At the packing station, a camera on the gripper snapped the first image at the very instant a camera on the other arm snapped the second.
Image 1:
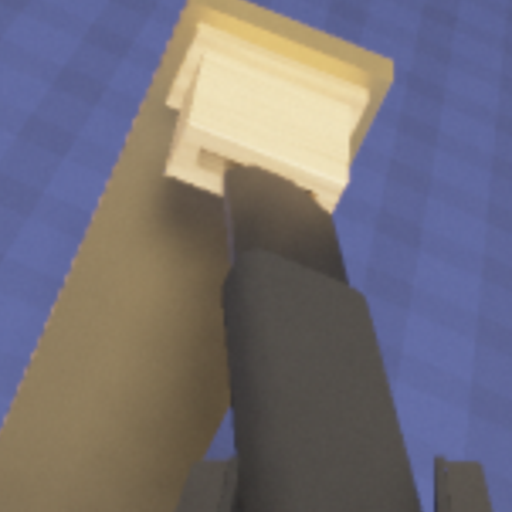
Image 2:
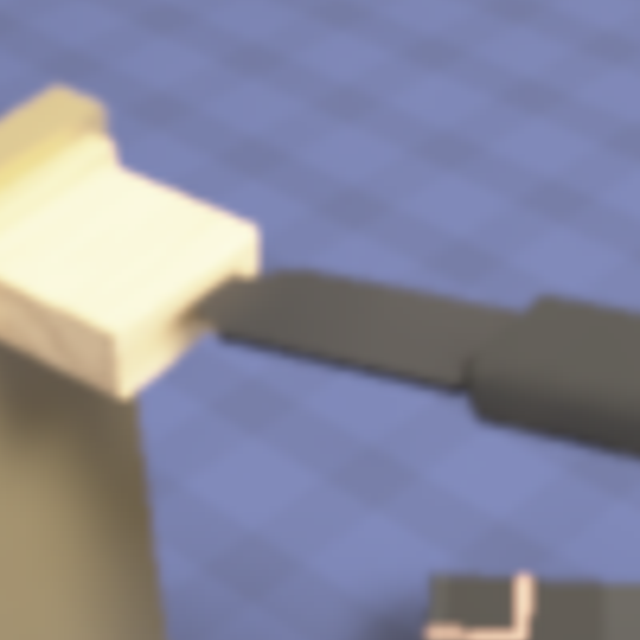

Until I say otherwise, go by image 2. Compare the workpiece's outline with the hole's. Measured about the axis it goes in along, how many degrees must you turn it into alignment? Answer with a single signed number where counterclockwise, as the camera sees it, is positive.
+4 degrees
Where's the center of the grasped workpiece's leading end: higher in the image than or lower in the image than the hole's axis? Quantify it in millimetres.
higher, 2.9 mm
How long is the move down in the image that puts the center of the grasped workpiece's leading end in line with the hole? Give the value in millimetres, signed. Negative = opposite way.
2.9
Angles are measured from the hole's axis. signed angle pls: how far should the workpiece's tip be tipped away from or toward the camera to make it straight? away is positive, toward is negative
-5°
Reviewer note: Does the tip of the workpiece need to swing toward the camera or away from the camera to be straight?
The tip needs to swing 5° toward the camera.
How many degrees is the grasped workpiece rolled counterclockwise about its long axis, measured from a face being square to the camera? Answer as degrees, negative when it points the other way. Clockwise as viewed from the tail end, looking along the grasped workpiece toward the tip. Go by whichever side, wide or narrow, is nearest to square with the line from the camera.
34
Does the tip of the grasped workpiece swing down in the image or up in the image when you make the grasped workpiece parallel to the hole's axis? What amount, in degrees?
up, 10°
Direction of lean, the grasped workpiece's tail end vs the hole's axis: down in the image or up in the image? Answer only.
up
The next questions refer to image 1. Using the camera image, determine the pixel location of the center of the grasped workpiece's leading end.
(273, 174)
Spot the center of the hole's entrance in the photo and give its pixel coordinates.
(255, 179)
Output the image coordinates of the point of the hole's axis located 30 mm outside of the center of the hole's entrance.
(238, 296)
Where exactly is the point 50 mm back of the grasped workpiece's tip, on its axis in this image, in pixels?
(301, 334)
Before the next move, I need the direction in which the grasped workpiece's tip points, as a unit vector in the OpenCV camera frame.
[-0.11, -0.30, 0.95]
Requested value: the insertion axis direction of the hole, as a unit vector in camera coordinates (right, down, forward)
[0.02, -0.42, 0.91]
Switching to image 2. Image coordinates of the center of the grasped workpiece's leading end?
(206, 291)
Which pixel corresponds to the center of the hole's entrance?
(191, 313)
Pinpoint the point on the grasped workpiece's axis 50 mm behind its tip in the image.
(593, 374)
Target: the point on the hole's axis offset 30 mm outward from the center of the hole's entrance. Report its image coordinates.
(403, 410)
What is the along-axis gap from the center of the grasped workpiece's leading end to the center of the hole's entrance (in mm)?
0.9 mm
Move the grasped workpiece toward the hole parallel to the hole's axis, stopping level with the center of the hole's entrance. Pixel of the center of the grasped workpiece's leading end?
(200, 289)
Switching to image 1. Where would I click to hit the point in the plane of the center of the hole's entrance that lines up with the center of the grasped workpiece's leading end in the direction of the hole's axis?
(273, 171)
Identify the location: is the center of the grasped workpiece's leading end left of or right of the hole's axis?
right
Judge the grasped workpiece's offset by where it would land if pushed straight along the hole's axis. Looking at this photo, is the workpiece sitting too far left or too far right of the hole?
It's sitting too far right.
